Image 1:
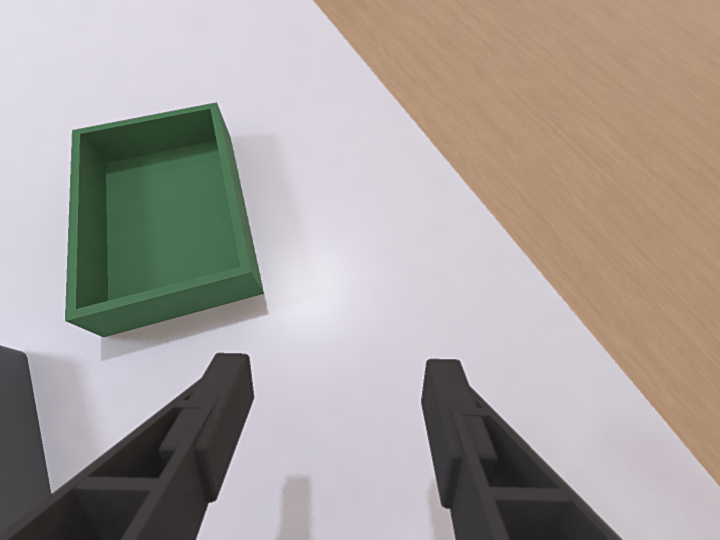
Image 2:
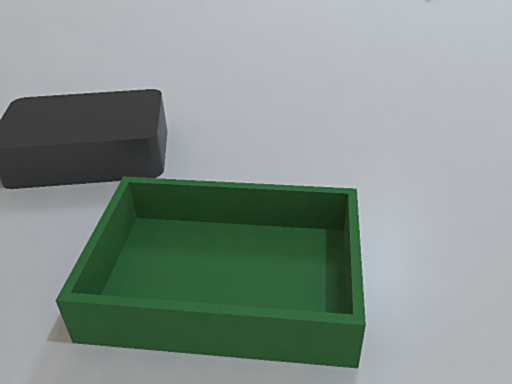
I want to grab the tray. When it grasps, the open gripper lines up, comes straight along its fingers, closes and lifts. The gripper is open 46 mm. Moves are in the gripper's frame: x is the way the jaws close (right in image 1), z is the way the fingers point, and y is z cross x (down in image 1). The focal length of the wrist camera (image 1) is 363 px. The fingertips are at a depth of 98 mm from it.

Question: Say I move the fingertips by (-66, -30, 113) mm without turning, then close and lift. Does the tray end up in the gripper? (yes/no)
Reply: yes

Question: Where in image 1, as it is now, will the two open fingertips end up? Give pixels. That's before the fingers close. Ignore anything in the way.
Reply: (181, 179) and (269, 181)

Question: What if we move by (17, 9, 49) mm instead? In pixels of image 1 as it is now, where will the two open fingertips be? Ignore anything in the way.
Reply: (331, 312) and (445, 316)

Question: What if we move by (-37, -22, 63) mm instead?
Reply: (200, 225) and (313, 228)
